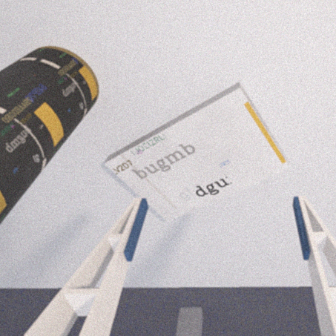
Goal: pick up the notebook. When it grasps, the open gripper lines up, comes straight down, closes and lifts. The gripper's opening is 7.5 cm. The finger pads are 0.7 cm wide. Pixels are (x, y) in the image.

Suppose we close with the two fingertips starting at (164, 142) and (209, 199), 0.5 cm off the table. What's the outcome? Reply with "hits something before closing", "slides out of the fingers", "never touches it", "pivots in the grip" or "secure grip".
hits something before closing
